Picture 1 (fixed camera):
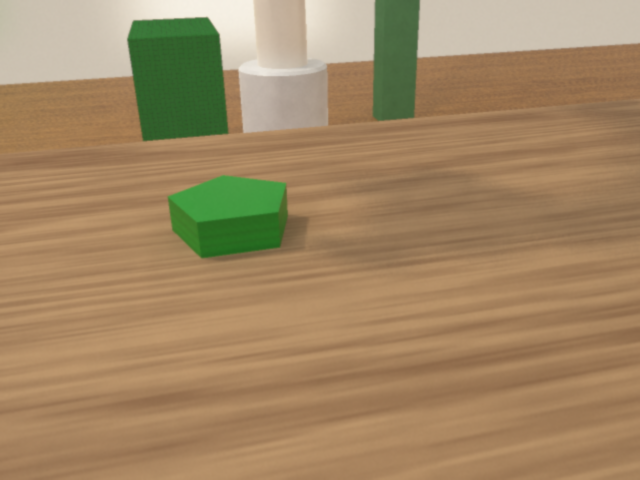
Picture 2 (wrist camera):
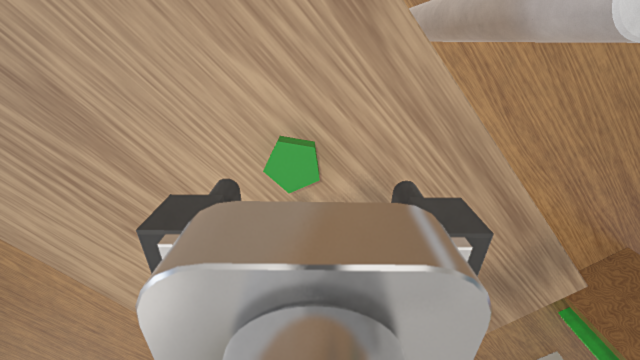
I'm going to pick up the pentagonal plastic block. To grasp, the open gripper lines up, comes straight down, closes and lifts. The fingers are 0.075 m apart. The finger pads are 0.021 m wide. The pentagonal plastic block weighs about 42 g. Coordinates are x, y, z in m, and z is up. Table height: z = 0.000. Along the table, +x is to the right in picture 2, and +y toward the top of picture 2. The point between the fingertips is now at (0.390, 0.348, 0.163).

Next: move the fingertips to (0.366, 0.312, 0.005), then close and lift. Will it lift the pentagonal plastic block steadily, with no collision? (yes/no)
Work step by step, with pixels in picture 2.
Open fingertips: (260, 151) and (330, 152)
Their height above the table: 0.005 m
Way in: clear.
The fingers overlap it by 0.014 m from their tips.
Width at the pads: 0.050 m
Once gripped, the pads press on it about 20° from head-on.
Weight: about 42 g
Center of mass: (293, 164), 0.013 m horizontally from the middle of where it's gripped
The pads can hold that.
Answer: yes
